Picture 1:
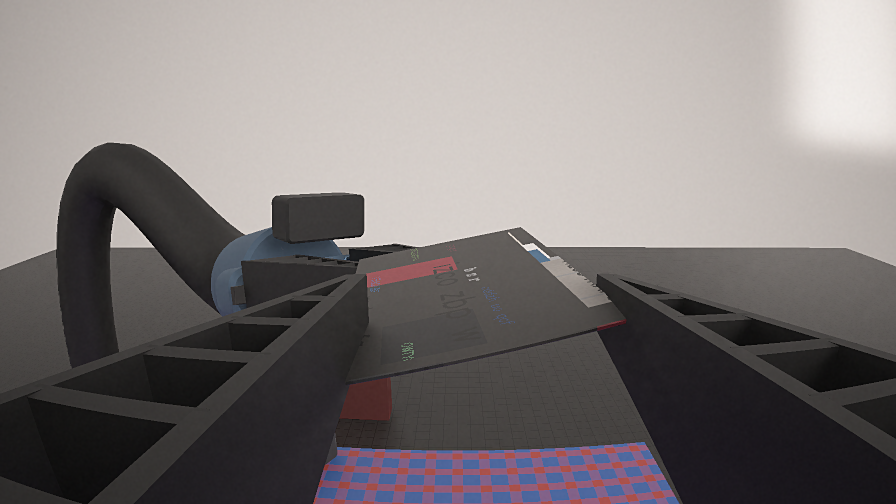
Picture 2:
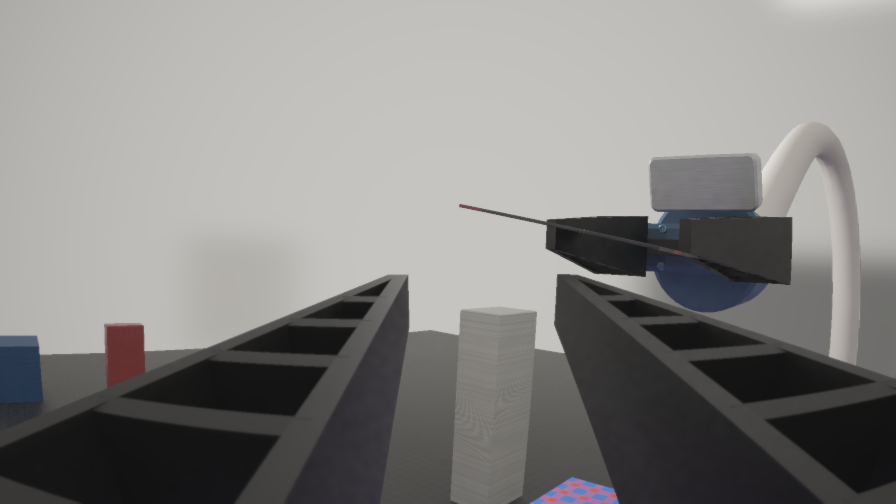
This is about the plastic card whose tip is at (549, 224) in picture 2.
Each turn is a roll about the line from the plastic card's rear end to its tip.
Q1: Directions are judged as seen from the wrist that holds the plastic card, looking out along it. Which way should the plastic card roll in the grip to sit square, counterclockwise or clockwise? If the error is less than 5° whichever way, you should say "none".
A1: clockwise
